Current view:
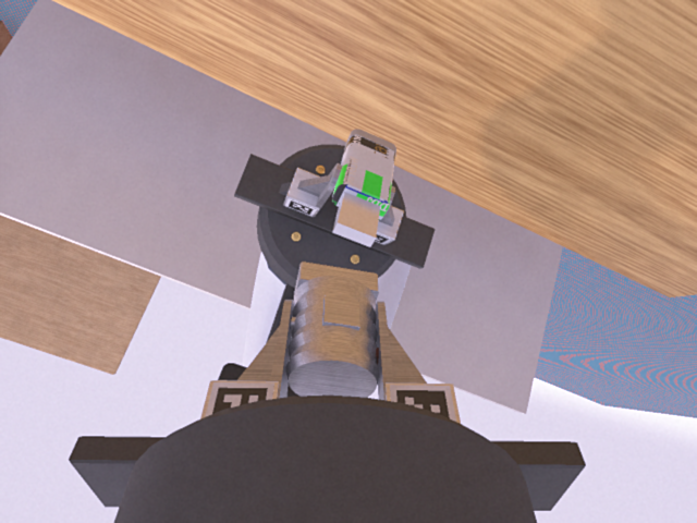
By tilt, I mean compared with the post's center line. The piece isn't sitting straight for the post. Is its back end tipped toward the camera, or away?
Toward
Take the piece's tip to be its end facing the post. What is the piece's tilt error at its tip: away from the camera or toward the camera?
The tip is off by 5° away from the camera.
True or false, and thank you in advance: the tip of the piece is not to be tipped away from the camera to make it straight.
True
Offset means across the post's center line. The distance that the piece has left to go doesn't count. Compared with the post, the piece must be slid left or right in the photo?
Right
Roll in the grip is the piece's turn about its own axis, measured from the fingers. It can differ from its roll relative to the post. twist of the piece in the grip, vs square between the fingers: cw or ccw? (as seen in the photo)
cw
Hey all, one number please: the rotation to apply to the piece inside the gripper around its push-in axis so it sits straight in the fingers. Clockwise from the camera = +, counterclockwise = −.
-11°
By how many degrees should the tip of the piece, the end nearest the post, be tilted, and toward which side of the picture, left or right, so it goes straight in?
7° to the right
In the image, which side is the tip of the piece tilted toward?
Left
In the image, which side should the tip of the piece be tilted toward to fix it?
Right
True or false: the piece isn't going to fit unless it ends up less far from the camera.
False
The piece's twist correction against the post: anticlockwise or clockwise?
The twist correction is clockwise.
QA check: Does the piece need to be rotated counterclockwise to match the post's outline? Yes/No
No
